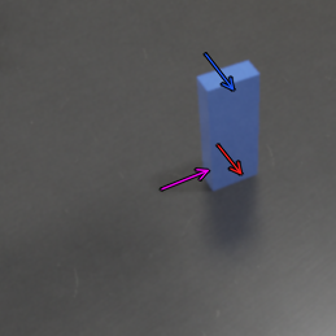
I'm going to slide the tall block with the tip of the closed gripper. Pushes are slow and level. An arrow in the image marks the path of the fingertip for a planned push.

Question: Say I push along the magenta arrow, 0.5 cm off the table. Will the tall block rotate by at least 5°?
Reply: Yes.
